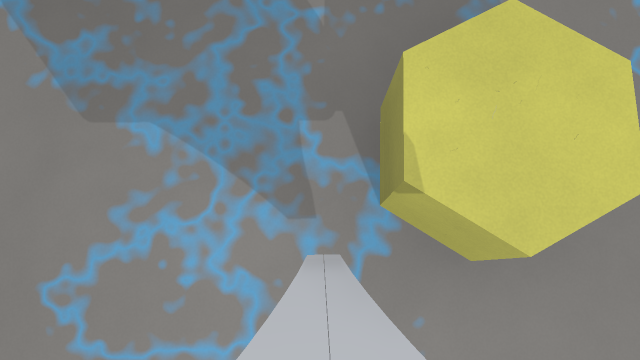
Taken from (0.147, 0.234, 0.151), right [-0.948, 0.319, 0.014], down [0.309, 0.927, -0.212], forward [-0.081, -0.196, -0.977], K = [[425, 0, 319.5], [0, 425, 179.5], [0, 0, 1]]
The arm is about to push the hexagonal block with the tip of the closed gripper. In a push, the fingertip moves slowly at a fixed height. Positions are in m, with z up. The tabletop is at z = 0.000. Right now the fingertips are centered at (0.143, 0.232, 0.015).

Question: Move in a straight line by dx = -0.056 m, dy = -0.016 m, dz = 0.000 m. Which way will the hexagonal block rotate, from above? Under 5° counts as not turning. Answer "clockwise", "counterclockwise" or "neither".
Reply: neither

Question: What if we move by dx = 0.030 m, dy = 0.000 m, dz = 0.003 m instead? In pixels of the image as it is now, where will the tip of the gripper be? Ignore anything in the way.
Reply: (228, 294)
